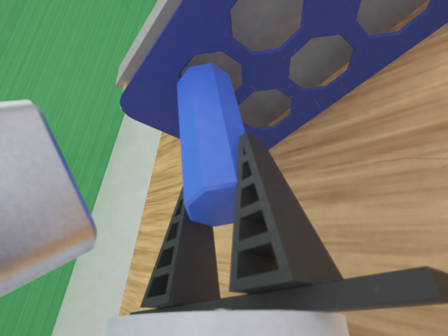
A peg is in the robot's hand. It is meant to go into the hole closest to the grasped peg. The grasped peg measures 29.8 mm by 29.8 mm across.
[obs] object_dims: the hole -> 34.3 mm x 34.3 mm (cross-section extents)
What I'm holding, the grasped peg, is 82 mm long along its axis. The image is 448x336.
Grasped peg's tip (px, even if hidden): (204, 87)
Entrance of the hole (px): (212, 80)
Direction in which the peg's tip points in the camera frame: [-0.13, -0.76, 0.64]
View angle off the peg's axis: 35°
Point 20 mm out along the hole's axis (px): (214, 104)
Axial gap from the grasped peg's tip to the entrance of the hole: 3.4 mm
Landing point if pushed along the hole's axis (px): (204, 83)
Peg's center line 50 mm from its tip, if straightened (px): (208, 156)
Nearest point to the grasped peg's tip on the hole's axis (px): (212, 83)
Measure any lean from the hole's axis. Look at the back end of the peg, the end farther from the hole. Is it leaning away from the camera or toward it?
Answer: Toward it
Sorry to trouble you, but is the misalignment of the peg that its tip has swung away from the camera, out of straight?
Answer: Yes
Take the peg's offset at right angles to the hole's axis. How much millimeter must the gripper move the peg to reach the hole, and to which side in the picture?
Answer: 4.8 mm to the right
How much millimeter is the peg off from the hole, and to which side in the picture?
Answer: 4.8 mm to the left
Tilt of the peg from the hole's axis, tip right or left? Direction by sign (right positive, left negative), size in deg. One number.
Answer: -4
